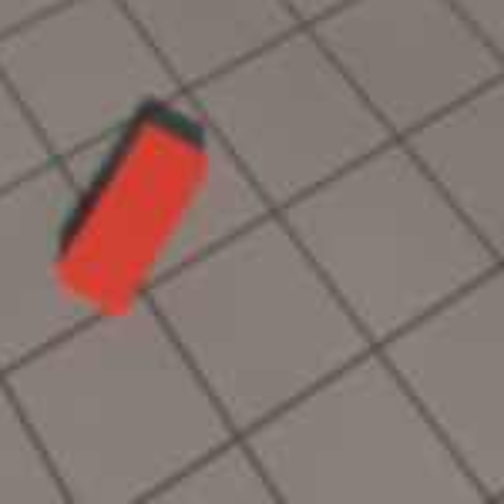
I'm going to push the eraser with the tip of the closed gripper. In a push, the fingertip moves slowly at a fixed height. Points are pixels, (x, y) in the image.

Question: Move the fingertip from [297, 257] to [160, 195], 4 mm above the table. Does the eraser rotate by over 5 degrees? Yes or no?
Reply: Yes
